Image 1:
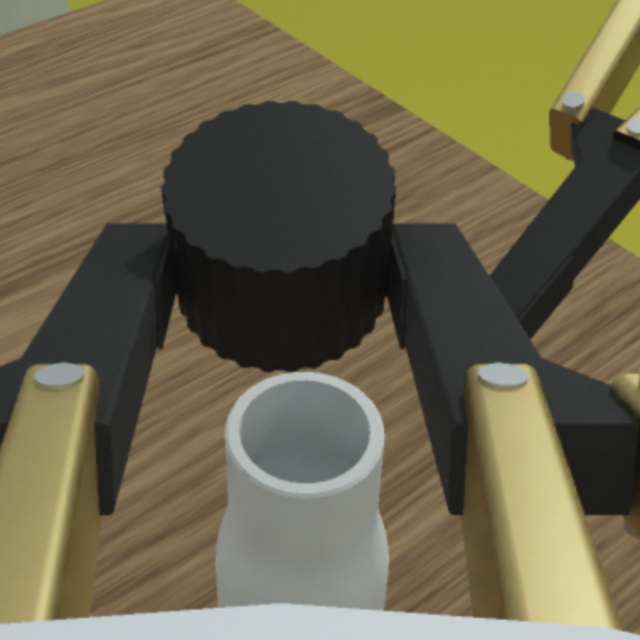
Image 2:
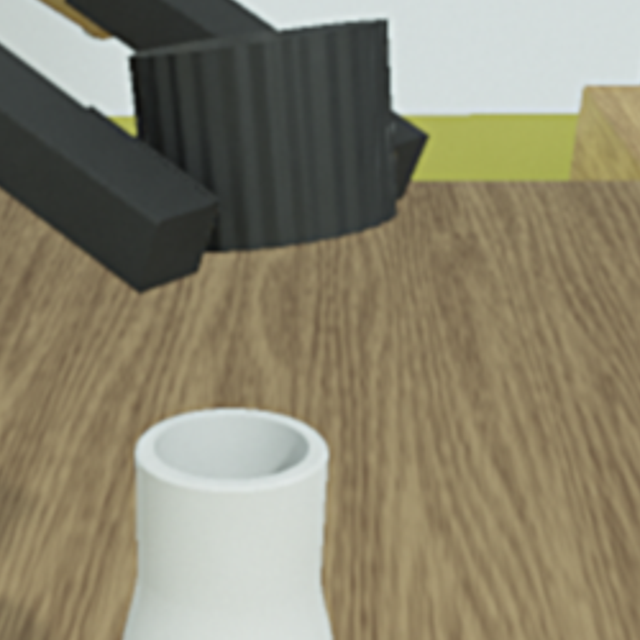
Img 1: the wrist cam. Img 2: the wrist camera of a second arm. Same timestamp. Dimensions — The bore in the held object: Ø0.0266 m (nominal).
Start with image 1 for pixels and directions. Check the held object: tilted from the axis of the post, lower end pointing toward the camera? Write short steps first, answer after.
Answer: If it were straight, the held object would be seen about 47° from end-on
It's seen about 38° from end-on
Its top leans 47 - 38 = 9° toward the camera, so its lower end points away from the camera
So: No

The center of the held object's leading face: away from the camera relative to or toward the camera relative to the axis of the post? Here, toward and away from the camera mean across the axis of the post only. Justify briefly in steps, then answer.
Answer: Image 1: lower end at [282, 283], post at [304, 429]
Image 2: lower end at [271, 227], post at [231, 445]
Let g be the gap along the axis, d the offset away from image 1's camera, and s the offset to the right in image 1
s ≈ -3.6 mm
In image 1 it looks 20.2 mm out along the axis: 0.64 g + 0.77 d + 0.01 s = 20.2
In image 2 it looks 26.5 mm out along the axis: 0.91 g - 0.28 d - 0.31 s = 26.5
Solving: g = 28.7 mm, d = 2.5 mm
So: Away

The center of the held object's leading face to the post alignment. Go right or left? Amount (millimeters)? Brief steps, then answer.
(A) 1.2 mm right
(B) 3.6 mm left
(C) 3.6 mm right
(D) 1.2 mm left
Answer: Lower end at [282, 283], post at [304, 429]
Gap along the axis ≈ 28.6 mm
Pushed straight on, it lands at [282, 416]
Its miss has a component of 22.8 px left
Scale that way ≈ 6.32 px/mm
Offset = 22.8 / 6.32 = 3.6 mm
So: C
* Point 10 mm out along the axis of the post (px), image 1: [305, 386]
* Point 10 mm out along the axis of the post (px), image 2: [232, 374]
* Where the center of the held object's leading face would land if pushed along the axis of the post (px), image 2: [264, 443]
